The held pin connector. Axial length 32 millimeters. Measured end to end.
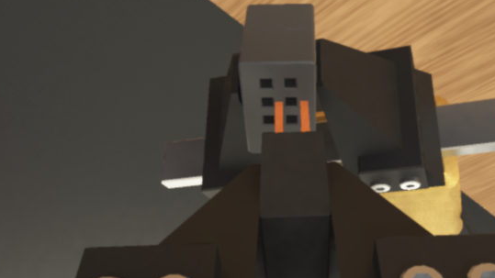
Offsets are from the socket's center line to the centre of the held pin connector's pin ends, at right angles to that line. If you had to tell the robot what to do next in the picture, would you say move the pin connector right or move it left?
I'd say move it left.
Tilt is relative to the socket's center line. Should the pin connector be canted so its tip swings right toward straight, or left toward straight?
Right
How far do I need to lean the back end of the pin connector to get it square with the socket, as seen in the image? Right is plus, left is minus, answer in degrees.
-2°
